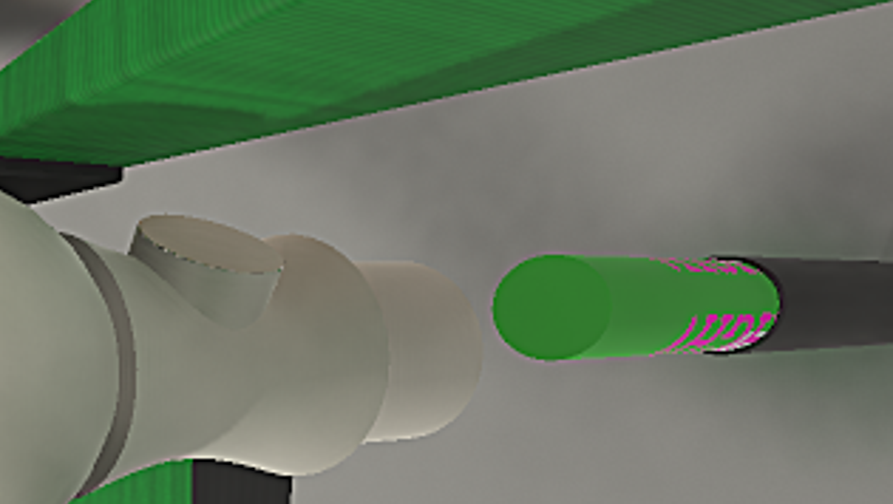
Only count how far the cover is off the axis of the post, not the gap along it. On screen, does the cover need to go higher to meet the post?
Yes

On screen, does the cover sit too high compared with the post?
No

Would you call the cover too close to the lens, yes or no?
Yes

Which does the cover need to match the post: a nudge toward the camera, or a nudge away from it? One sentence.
It needs a nudge away from the camera.

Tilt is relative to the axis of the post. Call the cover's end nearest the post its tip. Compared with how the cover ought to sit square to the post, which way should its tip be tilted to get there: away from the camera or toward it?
Away from the camera

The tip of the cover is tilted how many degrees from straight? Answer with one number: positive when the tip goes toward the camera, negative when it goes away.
+6°

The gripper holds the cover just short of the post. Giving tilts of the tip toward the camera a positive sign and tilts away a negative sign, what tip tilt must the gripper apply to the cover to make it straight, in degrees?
-6°
